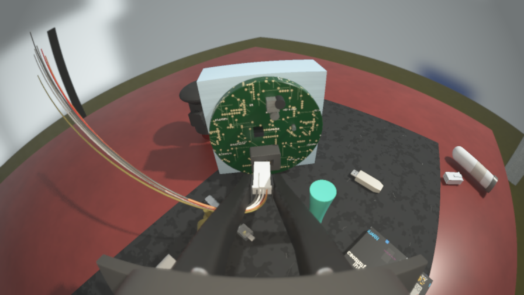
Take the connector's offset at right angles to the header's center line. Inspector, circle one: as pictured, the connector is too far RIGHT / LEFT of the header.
Left
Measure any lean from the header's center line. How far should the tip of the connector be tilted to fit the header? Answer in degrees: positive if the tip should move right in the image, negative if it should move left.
-6°
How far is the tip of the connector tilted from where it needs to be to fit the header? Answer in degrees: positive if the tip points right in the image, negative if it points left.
+6°
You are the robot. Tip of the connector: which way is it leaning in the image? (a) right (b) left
a
